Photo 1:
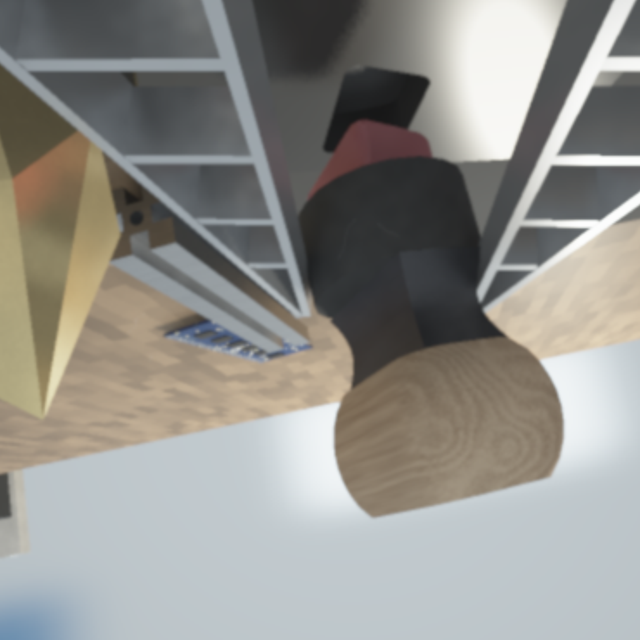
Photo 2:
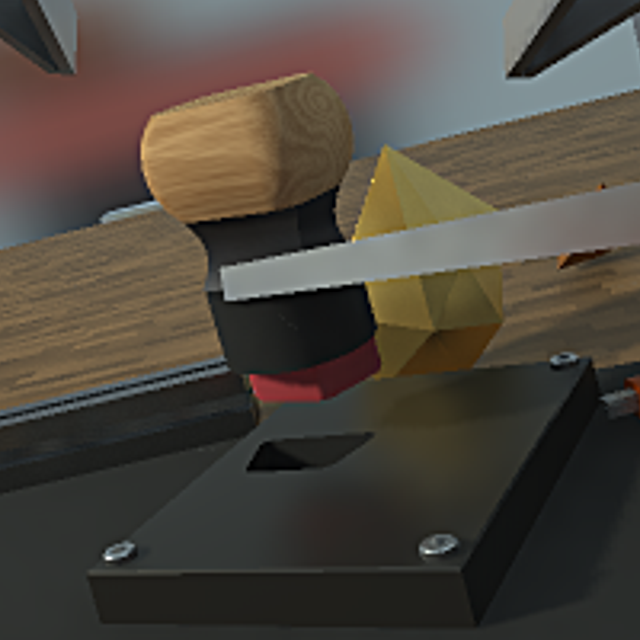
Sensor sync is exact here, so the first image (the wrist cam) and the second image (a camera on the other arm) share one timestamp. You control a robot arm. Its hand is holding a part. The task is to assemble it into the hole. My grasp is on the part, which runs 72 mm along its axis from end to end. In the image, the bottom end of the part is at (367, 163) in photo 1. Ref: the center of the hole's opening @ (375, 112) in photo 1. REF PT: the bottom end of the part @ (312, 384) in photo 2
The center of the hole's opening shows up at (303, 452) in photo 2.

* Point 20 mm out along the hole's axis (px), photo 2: (282, 373)

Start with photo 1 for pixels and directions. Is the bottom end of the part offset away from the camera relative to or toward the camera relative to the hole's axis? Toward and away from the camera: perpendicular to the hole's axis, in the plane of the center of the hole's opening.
Toward

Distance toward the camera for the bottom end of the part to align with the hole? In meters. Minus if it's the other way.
-0.0057
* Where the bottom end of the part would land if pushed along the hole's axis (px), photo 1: (354, 102)
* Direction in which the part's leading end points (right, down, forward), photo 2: [0.27, 0.95, 0.14]
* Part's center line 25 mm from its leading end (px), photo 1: (395, 272)
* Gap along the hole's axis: 0.0146 m

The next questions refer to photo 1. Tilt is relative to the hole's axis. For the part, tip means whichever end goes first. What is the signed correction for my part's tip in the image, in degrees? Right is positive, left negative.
3°
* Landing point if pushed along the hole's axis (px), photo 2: (327, 442)

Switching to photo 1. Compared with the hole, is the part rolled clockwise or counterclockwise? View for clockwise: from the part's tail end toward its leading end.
Clockwise

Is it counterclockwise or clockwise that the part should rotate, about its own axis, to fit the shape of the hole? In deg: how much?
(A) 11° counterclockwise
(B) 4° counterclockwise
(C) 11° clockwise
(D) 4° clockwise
A
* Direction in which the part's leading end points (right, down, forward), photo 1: [-0.23, -0.96, 0.18]
